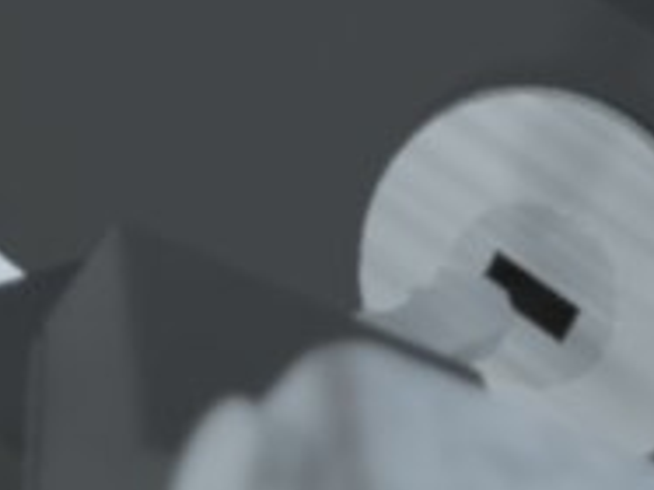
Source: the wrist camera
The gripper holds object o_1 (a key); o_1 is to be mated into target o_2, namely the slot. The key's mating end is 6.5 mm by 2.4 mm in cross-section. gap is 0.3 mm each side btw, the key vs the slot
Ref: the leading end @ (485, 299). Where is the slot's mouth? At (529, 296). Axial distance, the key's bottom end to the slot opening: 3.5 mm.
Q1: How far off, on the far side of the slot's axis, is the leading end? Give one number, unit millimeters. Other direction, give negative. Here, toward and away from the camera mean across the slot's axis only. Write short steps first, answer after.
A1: Leading end at (485, 299), slot at (529, 296)
Gap along the axis ≈ 3.5 mm
Pushed straight in, it lands at (510, 284)
Its miss has a component of 10.6 px to the far side
Scale that way ≈ 13.36 px/mm
Offset = 10.6 / 13.36 = 0.8 mm
Final answer: 0.8
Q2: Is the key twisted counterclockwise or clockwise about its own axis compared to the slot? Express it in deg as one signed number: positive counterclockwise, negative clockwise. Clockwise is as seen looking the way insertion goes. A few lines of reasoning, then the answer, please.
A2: Across its leading end, its midline runs from (473, 290) to (496, 307)
Matched to the slot, that would run from (473, 290) to (497, 307)
So it's rolled about 1° clockwise
Final answer: -1
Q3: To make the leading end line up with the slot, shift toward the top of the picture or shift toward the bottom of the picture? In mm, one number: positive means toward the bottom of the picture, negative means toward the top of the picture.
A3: 1.3
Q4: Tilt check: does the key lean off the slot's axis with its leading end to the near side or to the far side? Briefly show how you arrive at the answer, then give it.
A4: If it were straight, the key would be seen about 33° from end-on
It's seen about 27° from end-on
Its back end leans 33 - 27 = 6° to the near side, so its leading end points to the far side
Final answer: far side
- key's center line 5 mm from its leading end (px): (451, 314)
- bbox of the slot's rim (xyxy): [477, 248, 582, 344]
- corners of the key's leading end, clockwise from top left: (482, 275), (506, 292), (487, 323), (464, 305)
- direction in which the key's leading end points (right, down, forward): [0.55, -0.33, 0.77]
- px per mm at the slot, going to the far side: 13.4
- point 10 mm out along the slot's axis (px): (455, 341)
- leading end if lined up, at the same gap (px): (504, 311)
